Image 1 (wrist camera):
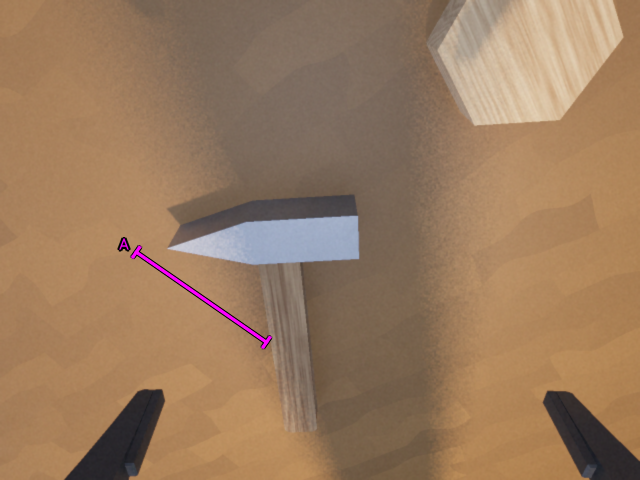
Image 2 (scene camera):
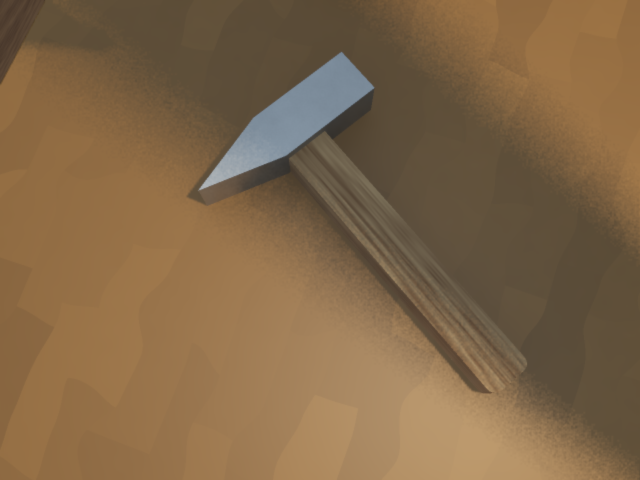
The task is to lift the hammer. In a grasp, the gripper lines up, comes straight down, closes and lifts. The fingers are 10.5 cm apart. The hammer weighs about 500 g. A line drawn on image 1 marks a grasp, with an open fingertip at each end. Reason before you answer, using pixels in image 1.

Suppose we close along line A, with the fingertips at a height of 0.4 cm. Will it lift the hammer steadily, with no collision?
Open fingertips: (136, 252) and (266, 342)
Way in: a finger hits the hammer at (274, 362).
Answer: No
